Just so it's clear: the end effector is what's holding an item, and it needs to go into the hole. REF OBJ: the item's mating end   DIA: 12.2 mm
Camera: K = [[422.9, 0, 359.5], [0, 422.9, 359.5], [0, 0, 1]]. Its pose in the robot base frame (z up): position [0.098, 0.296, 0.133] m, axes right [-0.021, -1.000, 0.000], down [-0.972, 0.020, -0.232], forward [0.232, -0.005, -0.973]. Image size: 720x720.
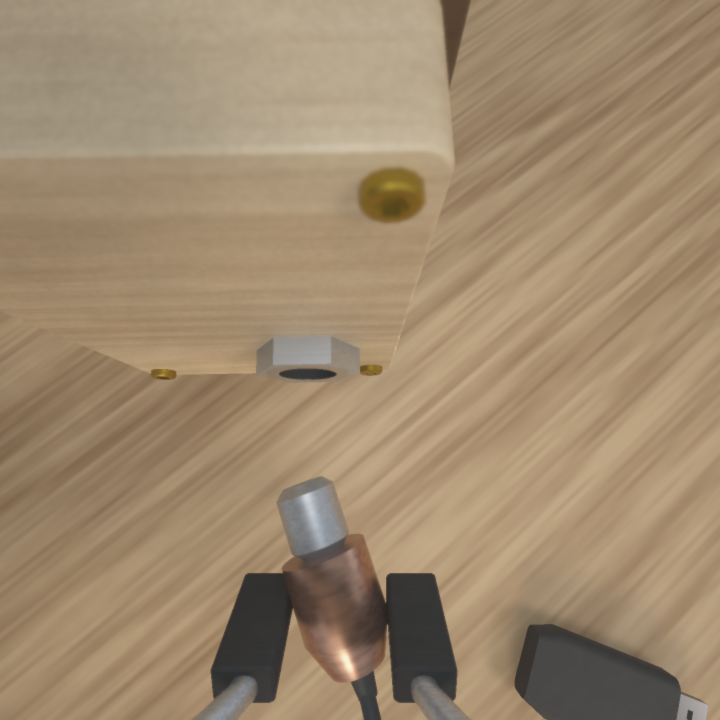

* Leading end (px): (302, 483)
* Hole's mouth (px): (308, 374)
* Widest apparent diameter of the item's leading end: 42 px
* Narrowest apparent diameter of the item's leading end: 2 px
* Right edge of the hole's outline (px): (336, 374)
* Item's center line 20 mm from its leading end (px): (332, 581)
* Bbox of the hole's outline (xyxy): [278, 368, 336, 379]
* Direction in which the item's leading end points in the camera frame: [-0.33, -0.93, 0.17]

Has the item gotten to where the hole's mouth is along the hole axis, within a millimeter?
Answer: No
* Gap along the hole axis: 23 mm
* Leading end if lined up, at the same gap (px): (307, 482)
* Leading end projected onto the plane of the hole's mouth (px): (303, 372)

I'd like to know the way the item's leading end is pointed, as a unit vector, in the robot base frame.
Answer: [0.95, 0.31, 0.05]

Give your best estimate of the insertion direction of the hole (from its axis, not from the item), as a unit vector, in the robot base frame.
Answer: [1.00, 0.00, 0.00]

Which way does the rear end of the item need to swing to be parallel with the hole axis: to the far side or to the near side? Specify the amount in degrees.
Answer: 1 degree to the near side

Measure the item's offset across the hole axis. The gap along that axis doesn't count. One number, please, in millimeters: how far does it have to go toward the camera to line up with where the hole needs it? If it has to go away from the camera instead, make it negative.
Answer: -2 mm

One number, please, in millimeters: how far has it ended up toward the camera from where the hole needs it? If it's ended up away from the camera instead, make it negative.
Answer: +2 mm

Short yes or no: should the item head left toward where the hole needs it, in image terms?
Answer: No

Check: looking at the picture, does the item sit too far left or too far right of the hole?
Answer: Too far left

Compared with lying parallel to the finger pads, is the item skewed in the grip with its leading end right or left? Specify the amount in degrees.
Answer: 19 degrees left
